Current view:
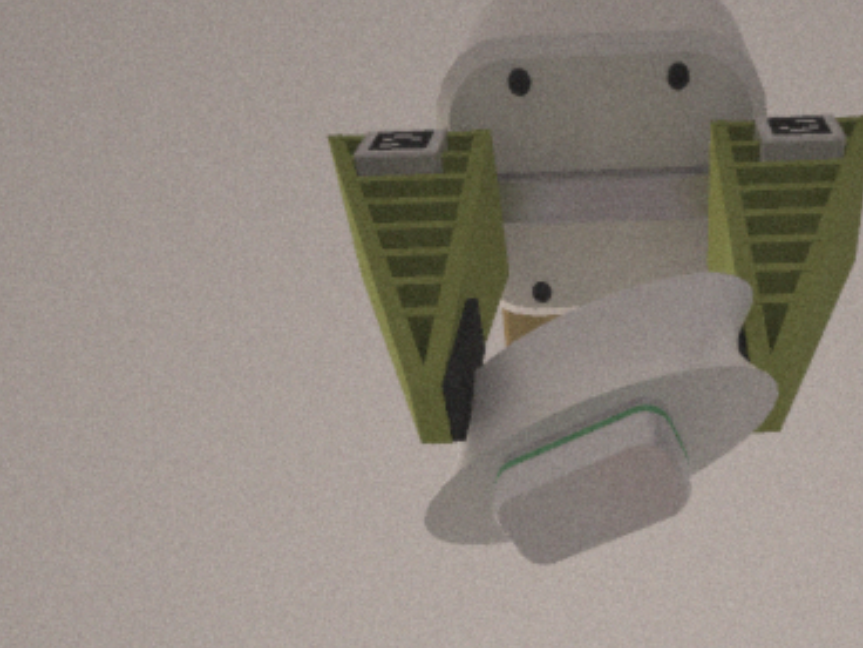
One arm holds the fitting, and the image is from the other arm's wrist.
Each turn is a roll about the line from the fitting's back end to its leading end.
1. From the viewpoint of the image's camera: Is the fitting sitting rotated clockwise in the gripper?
No
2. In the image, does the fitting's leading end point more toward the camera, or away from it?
Toward
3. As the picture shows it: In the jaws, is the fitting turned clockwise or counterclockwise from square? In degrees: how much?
23° counterclockwise
